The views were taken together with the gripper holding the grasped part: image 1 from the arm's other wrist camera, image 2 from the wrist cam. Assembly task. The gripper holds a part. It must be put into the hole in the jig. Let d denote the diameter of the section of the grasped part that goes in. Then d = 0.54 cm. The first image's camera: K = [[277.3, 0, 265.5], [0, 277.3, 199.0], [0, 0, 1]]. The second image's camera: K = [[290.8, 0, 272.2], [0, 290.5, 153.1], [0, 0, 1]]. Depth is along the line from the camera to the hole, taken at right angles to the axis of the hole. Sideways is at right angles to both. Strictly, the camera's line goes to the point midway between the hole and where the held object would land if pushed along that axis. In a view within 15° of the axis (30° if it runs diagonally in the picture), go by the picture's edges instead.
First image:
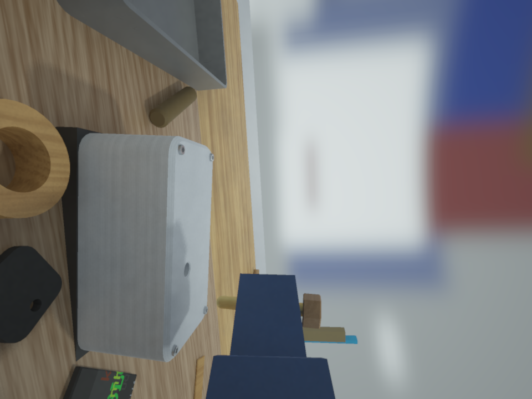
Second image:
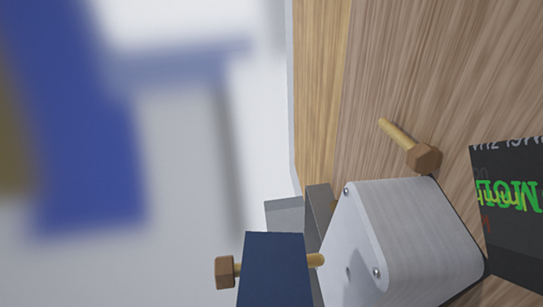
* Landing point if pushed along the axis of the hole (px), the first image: (188, 298)
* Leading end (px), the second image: (324, 258)
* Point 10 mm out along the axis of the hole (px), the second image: (326, 276)

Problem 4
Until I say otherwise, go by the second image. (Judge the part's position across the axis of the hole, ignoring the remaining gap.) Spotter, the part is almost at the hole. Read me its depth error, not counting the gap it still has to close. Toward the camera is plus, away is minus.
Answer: +12 mm

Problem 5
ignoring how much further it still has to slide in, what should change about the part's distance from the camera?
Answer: make it farther

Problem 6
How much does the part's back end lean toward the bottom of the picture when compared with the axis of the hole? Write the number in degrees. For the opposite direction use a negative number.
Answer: 1
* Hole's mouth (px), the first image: (187, 269)
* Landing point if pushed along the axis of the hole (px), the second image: (353, 255)
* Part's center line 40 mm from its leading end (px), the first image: (308, 310)
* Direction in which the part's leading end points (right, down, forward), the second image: [0.99, -0.08, 0.12]
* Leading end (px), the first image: (216, 301)
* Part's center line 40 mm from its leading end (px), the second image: (228, 271)
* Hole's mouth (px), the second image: (347, 274)

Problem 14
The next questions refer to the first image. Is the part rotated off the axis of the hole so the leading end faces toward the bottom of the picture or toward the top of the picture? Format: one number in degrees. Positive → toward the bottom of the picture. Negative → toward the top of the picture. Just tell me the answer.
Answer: 1

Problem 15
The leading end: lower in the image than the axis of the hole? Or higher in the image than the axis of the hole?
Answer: Lower

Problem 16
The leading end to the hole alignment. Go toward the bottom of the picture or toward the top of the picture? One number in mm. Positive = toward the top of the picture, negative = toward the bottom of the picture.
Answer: 12

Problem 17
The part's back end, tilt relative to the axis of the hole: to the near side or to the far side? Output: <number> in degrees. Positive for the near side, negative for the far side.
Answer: 1
